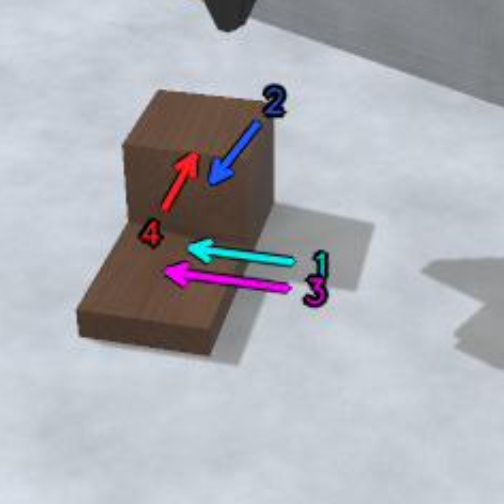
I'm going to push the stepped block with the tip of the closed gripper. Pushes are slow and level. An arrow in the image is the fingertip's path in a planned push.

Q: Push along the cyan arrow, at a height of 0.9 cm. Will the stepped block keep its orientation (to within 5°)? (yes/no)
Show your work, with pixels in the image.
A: The push goes from [291, 261] to [191, 248].
In the image, it goes mostly left.
The center of mass is at [194, 200]. Projected to the push's height, it's at [195, 224].
The push's line passes below the center of mass.
Pushing left, below the center of mass, turns it clockwise.
Answer: no
